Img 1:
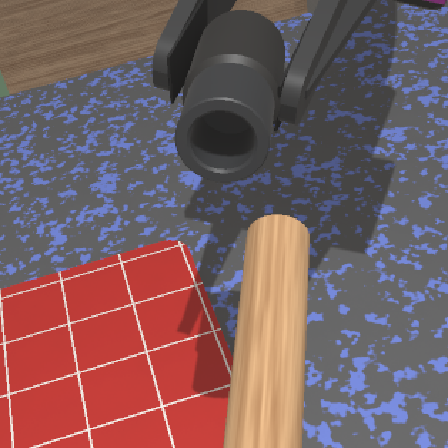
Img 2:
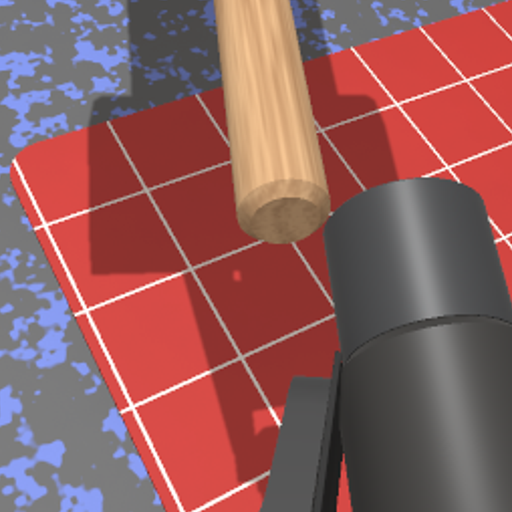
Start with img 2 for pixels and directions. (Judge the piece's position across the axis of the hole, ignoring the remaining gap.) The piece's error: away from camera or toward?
Away from the camera.
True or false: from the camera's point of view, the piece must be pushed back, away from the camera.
False
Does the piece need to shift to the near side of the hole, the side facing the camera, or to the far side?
near
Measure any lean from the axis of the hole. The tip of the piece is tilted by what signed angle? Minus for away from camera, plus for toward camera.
+10°
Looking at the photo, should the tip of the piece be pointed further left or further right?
It should be pointed further left.
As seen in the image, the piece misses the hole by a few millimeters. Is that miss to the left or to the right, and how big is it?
To the left, 17 mm
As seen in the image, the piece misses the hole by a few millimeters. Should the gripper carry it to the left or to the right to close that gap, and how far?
To the right, 17 mm
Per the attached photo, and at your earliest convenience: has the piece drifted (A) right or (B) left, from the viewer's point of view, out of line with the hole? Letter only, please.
B
